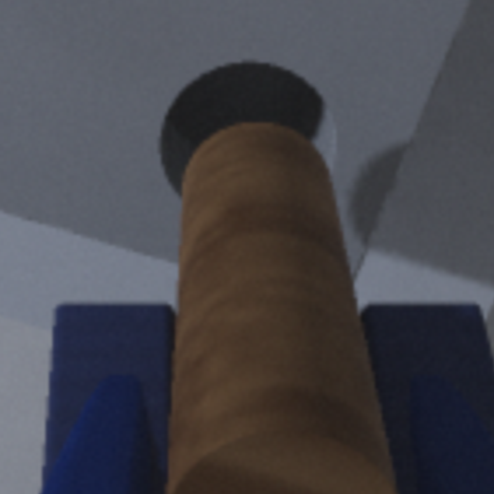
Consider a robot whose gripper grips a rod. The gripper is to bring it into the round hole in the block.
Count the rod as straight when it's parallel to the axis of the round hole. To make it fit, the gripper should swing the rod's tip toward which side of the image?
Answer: Left
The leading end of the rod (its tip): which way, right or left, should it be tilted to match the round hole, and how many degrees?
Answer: Left, 2°
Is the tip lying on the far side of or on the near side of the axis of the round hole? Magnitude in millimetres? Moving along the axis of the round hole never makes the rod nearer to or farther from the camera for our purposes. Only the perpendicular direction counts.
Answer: 0 mm
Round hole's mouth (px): (248,145)
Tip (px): (257,191)
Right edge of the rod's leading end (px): (331,180)
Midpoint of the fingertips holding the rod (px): (265,326)
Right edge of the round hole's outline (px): (335,130)
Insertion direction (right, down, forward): [0.00, -0.30, 0.95]
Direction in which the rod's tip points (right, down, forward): [0.04, -0.30, 0.95]
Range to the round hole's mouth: 15.6 cm
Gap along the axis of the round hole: 13 mm
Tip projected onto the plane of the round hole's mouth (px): (249,146)
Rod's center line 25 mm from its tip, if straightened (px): (277,306)
